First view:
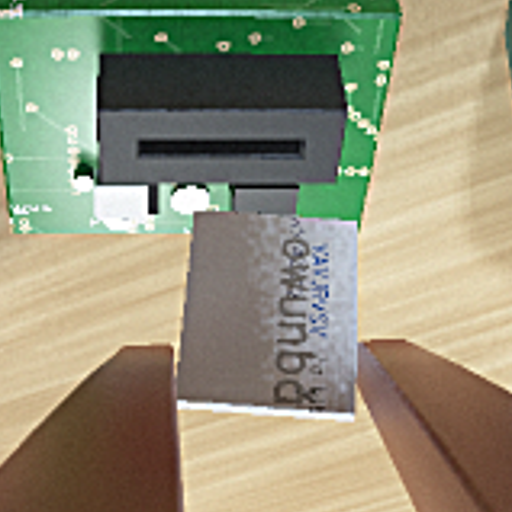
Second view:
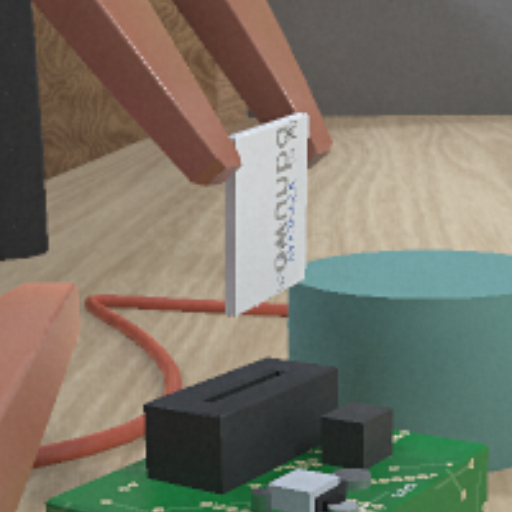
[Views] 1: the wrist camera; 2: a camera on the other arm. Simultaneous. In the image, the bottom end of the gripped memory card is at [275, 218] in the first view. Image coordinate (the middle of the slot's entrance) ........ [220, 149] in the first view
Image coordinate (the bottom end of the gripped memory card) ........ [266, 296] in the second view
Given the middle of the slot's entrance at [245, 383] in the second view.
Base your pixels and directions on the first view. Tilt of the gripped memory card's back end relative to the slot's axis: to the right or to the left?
Left
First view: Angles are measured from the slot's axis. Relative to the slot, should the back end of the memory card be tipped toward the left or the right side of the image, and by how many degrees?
Toward the right side, 7 degrees
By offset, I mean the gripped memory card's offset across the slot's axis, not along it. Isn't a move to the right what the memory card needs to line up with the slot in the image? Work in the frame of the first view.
No
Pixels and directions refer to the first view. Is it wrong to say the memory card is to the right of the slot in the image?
No
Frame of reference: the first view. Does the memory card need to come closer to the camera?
Yes.
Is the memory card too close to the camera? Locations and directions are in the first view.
No.
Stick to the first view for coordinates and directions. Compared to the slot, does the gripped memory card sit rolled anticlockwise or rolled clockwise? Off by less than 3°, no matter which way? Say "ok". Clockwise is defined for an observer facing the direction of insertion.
ok
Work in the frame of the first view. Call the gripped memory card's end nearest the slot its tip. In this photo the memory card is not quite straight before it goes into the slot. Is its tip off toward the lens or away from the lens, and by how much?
Toward the lens, 6°
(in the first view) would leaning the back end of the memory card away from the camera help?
no
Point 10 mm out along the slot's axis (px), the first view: [224, 195]
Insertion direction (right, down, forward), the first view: [-0.01, -0.79, 0.61]
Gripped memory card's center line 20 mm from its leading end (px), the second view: [267, 190]
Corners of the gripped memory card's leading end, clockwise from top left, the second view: [224, 315], [295, 277], [305, 279], [234, 317]
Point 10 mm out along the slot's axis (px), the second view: [243, 329]
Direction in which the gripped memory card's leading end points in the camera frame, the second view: [-0.01, 0.95, 0.31]
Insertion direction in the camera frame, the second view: [0.02, 0.99, 0.16]
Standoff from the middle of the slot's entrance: 15 mm
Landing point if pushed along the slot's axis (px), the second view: [268, 374]
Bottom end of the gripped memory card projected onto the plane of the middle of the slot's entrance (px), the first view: [268, 149]
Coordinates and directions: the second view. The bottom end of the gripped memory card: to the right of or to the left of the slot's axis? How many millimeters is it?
4 mm right
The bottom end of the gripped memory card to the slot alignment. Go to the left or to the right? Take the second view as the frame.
Left
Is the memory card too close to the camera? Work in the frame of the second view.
No.
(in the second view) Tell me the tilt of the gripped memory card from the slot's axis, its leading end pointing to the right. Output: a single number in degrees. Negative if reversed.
-2
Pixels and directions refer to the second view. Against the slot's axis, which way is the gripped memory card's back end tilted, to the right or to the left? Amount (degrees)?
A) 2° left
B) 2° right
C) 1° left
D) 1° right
B
